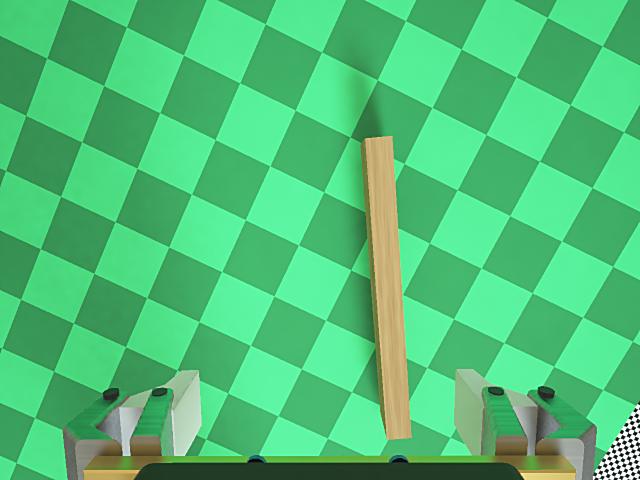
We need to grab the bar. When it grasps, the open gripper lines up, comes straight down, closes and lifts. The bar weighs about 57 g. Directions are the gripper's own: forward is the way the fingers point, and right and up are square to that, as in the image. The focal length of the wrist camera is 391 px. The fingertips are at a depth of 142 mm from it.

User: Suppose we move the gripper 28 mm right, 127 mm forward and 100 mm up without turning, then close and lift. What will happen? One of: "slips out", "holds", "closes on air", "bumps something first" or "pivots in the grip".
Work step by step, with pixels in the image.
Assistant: Open fingertips: (296, 150) and (438, 148)
Their height above the table: 8 mm
Way in: clear.
The fingers overlap it by 23 mm from their tips.
Width at the pads: 17 mm
Once gripped, the pads press on it about 5° from head-on.
Weight: about 57 g
Center of mass: (385, 289), 91 mm horizontally from the middle of where it's gripped
The pads can hold that.
Answer: holds
